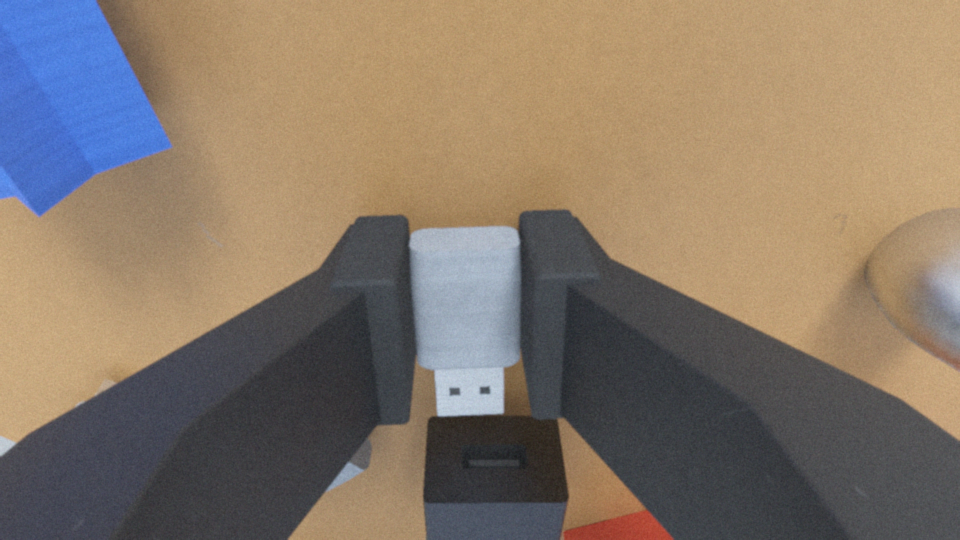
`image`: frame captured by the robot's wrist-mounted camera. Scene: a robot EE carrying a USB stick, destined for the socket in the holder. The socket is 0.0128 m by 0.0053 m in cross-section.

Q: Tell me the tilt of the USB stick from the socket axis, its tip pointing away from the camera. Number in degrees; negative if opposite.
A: -11

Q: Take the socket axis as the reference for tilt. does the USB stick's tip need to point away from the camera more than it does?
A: yes

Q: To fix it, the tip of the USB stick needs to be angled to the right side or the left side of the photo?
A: It needs to be angled to the left side.

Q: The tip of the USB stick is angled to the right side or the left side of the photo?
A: It is angled to the right side.

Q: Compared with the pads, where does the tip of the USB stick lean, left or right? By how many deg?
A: 0°

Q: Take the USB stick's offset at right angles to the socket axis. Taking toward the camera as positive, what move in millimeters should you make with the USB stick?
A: 2 mm
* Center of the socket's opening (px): (494, 456)
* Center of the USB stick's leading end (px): (470, 407)
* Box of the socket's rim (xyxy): [461, 444, 528, 468]
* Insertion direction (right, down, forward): [-0.01, 0.78, 0.62]
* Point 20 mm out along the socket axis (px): (497, 389)
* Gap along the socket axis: 12 mm
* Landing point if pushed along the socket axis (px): (470, 446)
